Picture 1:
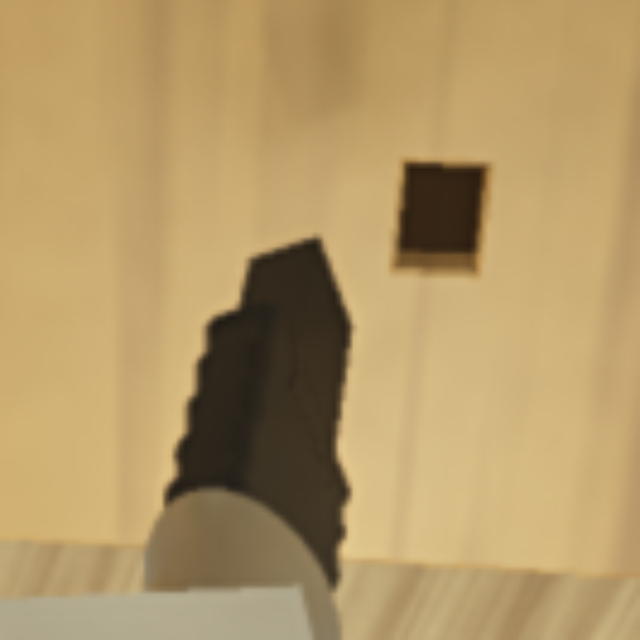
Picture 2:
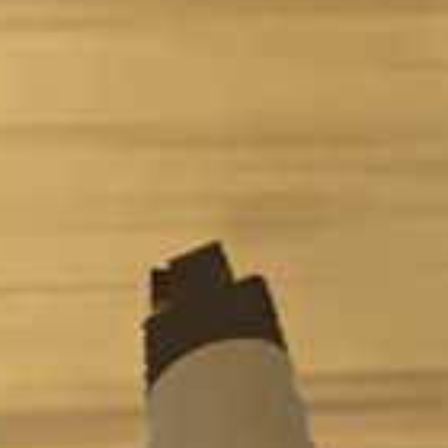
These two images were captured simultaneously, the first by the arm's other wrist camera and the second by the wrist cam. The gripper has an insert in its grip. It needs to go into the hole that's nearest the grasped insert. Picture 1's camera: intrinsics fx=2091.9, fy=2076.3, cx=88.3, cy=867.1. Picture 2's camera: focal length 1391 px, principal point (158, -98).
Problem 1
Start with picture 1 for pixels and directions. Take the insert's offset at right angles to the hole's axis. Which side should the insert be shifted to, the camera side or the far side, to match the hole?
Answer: The far side, 1 mm.

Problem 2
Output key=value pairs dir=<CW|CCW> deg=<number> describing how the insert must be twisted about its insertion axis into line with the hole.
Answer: dir=CW deg=23

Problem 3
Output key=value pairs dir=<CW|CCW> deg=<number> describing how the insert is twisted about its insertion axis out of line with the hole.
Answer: dir=CCW deg=23

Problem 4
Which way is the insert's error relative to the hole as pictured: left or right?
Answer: Left

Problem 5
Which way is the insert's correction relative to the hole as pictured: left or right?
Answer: Right

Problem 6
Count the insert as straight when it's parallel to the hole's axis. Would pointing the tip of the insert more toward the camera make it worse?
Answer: Yes

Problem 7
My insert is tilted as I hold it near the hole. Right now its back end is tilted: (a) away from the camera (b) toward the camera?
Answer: a

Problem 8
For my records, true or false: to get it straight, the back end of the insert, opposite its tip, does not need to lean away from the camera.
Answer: True

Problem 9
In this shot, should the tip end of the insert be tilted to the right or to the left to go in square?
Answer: It should be tilted to the left.

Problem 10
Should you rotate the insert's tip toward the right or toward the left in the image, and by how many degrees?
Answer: Toward the left, 2°
